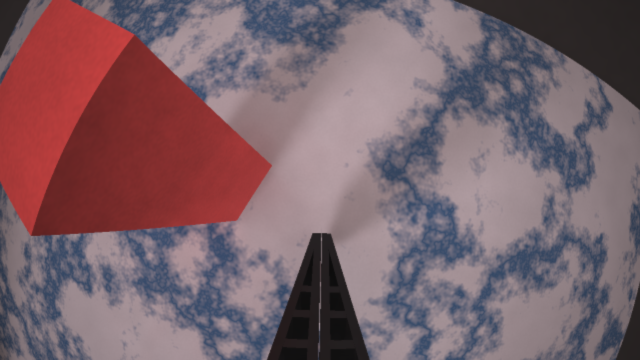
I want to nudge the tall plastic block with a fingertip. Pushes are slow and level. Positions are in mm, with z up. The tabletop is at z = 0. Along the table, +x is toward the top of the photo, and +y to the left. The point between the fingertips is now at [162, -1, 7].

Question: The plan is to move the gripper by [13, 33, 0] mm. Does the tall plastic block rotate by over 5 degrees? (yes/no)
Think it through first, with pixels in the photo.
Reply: The push goes from [321, 246] to [229, 210].
In the photo, it goes mostly left.
The center of mass is at [175, 154]. Projected to the push's height, it's at [222, 173].
The push's line passes below the center of mass.
Pushing left, below the center of mass, turns it clockwise.
Answer: yes
